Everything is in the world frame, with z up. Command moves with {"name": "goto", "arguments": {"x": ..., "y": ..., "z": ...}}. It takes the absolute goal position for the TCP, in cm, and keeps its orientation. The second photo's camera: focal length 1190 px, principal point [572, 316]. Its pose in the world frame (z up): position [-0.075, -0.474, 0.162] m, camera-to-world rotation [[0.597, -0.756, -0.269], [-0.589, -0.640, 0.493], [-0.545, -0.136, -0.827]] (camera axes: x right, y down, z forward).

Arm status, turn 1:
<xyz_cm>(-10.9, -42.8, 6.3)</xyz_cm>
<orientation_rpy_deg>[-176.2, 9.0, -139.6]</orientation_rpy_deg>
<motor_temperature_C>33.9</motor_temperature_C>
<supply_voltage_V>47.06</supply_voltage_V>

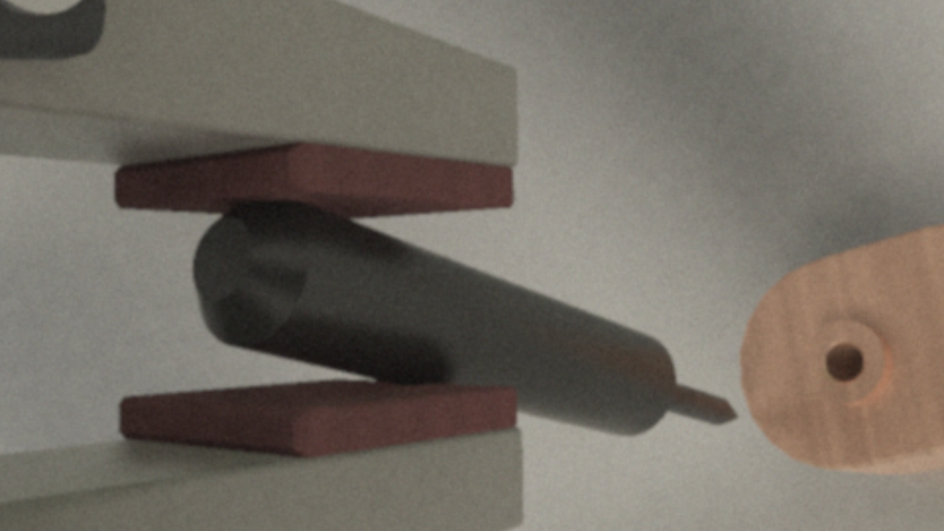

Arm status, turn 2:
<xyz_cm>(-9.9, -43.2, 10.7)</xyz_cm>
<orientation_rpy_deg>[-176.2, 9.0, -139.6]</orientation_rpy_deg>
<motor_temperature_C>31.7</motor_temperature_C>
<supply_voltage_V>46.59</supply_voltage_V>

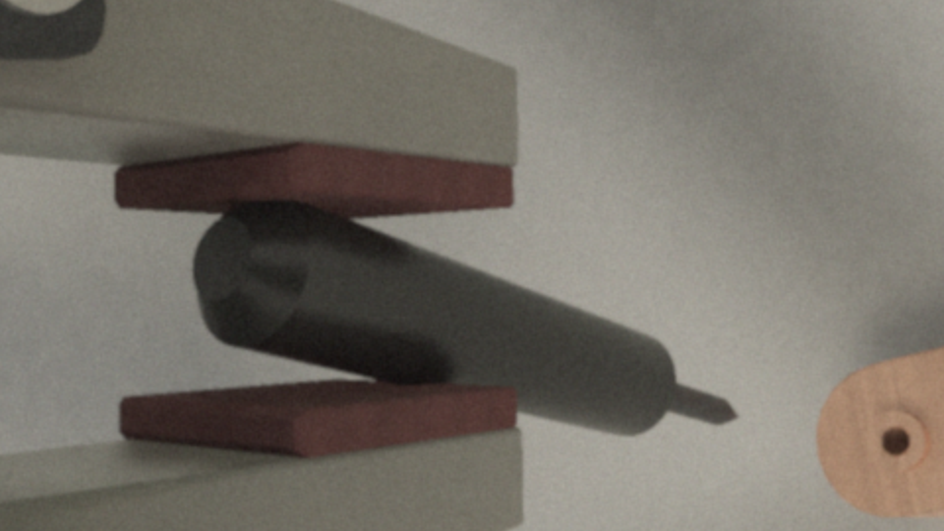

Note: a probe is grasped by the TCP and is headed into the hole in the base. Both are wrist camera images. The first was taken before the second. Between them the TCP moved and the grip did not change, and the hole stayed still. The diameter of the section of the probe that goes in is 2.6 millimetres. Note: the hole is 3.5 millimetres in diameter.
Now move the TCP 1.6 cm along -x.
{"name": "goto", "arguments": {"x": -11.5, "y": -43.2, "z": 10.7}}

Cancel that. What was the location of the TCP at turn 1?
(-10.9, -42.8, 6.3)

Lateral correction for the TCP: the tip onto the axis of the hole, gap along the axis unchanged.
{"name": "goto", "arguments": {"x": -9.9, "y": -43.2, "z": 10.7}}
